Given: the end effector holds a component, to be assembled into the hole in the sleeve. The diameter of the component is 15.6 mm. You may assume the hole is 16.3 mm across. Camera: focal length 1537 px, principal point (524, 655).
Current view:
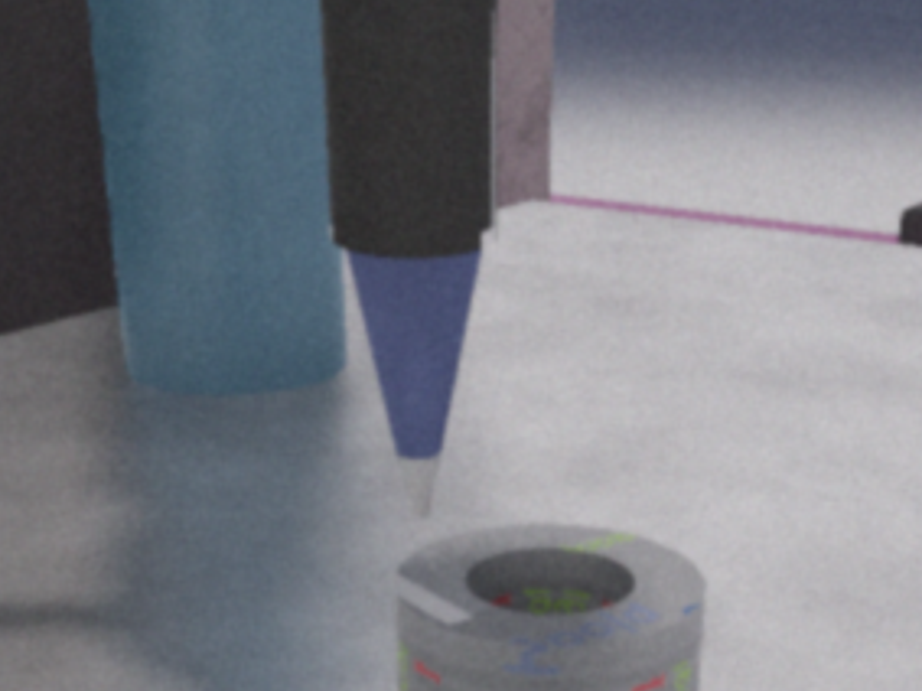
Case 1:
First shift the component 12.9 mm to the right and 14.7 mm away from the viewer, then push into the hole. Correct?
Not yet. That move goes the wrong way. Swing the component's top 3° away from the viewer, pivoting on its leading end. Shift the component 12.9 mm to the right and 14.7 mm toward the viewer. Then slide it straight in.
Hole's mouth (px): (550, 579)
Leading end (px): (420, 516)
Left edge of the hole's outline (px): (464, 579)
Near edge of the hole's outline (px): (553, 614)
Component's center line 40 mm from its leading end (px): (411, 112)
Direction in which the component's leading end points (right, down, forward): [-0.01, 0.87, 0.49]
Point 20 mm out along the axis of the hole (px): (554, 373)
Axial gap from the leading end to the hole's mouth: 0.8 mm
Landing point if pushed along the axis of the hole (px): (420, 523)
